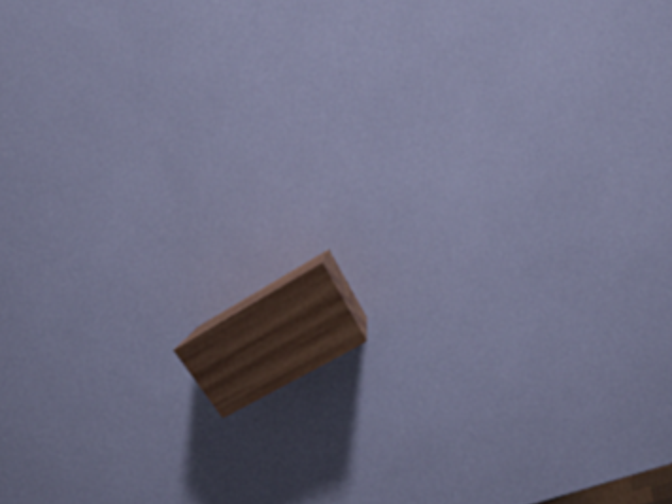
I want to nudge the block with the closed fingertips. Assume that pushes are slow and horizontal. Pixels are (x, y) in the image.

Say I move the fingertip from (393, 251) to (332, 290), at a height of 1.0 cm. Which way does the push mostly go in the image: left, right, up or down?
left

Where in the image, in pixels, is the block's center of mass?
(276, 332)

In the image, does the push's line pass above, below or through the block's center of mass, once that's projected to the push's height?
Through it

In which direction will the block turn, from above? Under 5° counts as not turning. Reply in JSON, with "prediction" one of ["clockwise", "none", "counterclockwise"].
{"prediction": "none"}
